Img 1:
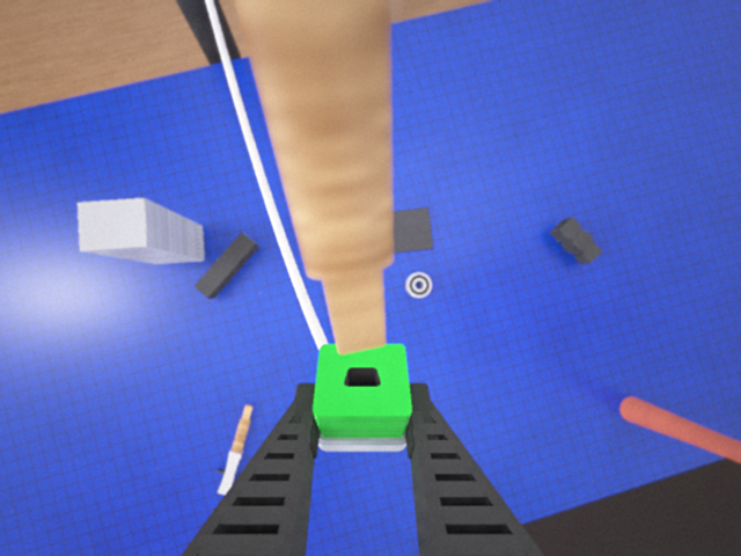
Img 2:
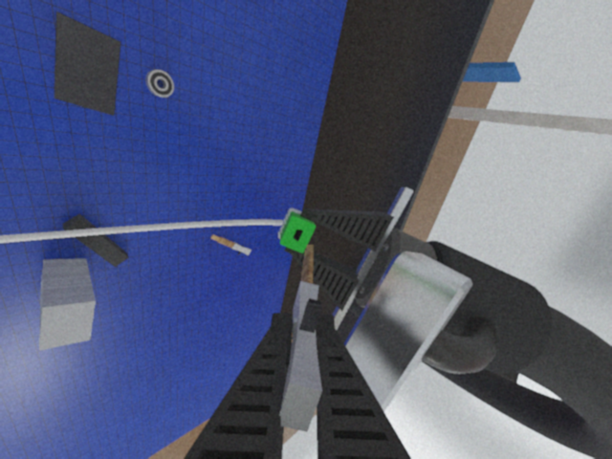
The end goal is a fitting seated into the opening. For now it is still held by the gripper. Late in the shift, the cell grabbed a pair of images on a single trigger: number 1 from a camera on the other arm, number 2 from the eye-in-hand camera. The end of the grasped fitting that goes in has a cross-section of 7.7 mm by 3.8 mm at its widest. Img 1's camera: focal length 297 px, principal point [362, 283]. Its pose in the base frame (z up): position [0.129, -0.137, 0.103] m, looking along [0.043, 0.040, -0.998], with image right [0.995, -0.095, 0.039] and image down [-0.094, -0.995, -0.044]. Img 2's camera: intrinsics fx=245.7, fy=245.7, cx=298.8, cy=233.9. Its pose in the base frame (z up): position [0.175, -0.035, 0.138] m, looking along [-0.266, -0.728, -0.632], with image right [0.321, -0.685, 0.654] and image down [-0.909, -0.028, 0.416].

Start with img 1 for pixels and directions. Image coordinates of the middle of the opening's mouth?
[362, 376]

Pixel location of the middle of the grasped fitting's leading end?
[360, 341]

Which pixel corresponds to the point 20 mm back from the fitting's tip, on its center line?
[346, 236]

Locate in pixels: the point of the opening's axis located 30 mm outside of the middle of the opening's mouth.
[362, 294]

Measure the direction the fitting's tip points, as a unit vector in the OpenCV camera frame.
[0.08, 0.75, 0.66]

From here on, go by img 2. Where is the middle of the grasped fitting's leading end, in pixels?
[308, 250]

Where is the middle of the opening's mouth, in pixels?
[297, 234]

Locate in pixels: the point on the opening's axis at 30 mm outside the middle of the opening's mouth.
[301, 249]

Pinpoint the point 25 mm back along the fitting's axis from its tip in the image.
[307, 268]

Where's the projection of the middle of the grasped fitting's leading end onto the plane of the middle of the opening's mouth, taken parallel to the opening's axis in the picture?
[304, 238]

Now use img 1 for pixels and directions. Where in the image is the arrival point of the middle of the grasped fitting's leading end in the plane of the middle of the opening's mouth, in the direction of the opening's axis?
[361, 399]

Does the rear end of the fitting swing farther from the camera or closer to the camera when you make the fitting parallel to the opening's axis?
closer

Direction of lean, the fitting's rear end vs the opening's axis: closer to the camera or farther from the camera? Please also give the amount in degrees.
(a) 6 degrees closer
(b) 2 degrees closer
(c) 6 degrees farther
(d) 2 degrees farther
c

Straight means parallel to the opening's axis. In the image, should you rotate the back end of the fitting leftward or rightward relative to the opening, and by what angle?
Rightward, 5°

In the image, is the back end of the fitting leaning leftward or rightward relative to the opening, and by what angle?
Leftward, 5°

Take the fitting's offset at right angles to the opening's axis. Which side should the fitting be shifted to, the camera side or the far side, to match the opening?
The far side, 5.3 mm.

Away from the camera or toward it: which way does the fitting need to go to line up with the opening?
away

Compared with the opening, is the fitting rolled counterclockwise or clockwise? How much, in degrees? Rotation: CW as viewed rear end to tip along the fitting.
11 degrees counterclockwise

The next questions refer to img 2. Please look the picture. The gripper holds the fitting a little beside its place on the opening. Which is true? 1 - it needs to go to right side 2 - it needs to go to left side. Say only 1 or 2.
2
